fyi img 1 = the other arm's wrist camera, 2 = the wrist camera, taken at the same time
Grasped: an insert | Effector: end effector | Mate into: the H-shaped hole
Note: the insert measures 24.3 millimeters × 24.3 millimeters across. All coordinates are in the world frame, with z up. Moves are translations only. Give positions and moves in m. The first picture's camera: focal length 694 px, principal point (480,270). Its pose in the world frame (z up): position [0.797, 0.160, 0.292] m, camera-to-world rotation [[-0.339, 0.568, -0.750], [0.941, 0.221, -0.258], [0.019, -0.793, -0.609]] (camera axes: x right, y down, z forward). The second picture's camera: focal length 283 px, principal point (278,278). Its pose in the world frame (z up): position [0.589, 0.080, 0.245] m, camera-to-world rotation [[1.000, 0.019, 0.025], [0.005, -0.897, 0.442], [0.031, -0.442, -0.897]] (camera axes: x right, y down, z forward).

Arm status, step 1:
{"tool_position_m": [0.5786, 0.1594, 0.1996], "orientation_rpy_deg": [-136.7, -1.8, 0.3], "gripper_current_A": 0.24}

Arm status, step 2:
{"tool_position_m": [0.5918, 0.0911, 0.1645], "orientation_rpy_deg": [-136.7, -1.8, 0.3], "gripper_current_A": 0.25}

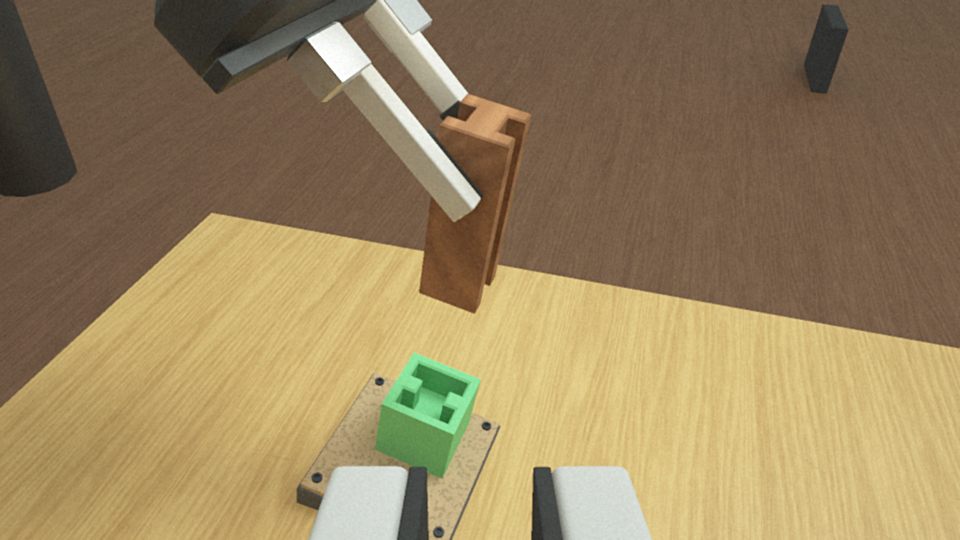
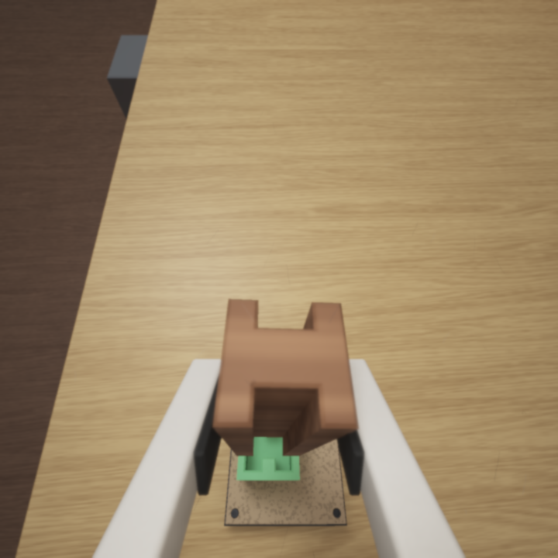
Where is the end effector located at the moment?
[0.5918, 0.0911, 0.1645]
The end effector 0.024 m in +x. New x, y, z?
[0.6158, 0.0911, 0.1645]
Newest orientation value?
[-136.7, -1.8, 0.3]
